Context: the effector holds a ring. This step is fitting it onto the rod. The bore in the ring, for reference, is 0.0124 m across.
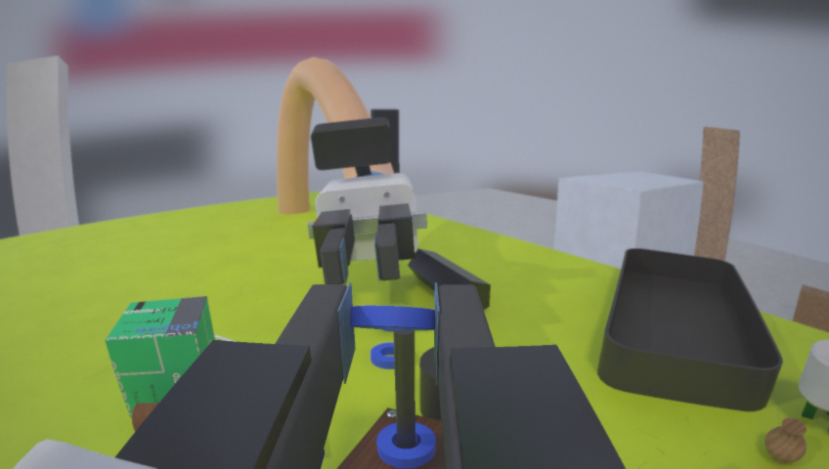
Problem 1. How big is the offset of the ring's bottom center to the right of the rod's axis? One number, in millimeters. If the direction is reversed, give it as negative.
-3.8

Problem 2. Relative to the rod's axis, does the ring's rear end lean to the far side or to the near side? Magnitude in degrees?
far side, 28 deg

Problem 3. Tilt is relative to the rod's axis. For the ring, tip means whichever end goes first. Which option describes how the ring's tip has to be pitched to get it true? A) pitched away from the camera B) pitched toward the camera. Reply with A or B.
A

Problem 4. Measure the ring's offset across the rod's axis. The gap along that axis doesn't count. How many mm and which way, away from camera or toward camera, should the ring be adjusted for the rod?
28.4 mm away from the camera.

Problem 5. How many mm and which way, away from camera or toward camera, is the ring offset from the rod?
28.4 mm toward the camera.

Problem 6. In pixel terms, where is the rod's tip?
(404, 329)

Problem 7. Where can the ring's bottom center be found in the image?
(392, 328)

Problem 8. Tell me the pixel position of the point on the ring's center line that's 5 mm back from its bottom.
(393, 311)

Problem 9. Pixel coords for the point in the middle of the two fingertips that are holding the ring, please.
(393, 317)

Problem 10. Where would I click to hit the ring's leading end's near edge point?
(393, 327)

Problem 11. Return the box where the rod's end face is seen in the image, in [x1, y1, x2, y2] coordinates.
[393, 325, 414, 334]

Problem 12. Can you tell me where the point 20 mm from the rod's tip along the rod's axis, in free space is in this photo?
(403, 278)

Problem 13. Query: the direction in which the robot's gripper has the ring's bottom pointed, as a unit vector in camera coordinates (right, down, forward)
[-0.03, 0.97, -0.23]

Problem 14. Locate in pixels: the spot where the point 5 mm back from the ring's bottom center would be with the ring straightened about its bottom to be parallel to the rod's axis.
(392, 313)

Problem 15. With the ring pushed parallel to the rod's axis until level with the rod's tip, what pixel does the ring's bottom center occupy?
(393, 371)

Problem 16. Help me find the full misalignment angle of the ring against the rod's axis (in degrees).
29 deg
